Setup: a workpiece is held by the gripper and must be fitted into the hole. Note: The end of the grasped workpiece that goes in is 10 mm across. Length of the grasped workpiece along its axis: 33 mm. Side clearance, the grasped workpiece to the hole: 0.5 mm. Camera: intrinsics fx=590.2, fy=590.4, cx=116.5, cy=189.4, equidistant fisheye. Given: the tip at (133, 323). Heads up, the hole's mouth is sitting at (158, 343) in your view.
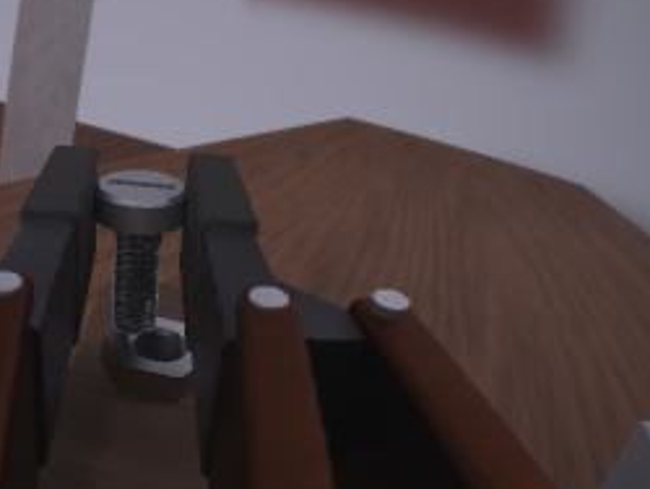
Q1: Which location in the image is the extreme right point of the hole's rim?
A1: (182, 348)

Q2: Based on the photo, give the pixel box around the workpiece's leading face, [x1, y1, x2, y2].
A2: [111, 312, 155, 336]

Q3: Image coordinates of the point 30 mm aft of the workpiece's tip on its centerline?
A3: (140, 196)

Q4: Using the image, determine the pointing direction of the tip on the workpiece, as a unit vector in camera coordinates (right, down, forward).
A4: [-0.04, 0.93, 0.35]

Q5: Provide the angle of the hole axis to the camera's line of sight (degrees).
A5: 55.0°

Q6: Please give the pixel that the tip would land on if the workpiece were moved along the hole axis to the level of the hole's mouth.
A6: (132, 331)

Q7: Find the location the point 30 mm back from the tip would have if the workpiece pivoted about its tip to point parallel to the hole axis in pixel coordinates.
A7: (156, 198)

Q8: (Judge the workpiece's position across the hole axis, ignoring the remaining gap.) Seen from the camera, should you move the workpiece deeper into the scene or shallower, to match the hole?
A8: Shallower

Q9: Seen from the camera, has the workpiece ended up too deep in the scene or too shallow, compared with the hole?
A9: Too deep

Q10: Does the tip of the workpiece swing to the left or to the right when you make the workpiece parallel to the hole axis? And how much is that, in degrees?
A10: Left, 5.9°

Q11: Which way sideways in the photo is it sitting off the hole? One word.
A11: left

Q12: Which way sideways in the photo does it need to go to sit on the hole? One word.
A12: right

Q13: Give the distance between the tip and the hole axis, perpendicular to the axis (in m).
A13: 0.0067 m
